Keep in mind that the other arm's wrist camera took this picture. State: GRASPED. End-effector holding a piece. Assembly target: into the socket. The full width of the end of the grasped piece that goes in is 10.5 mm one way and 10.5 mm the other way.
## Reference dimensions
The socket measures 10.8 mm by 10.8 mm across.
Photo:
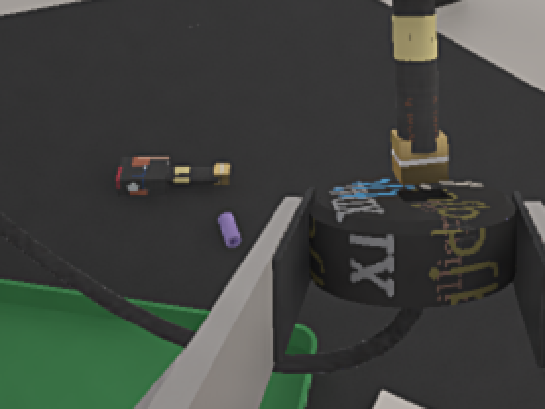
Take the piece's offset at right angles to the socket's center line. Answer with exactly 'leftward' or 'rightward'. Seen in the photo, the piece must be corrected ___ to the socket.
rightward

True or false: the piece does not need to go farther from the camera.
True

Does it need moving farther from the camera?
No.

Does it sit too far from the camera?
Yes.

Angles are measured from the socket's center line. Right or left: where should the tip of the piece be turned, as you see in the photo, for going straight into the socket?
left

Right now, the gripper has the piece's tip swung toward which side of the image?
Right

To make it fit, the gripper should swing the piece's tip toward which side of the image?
Left

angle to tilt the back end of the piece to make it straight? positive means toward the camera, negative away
-7°

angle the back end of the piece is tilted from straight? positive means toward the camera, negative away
+7°

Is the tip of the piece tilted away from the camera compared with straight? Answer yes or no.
yes
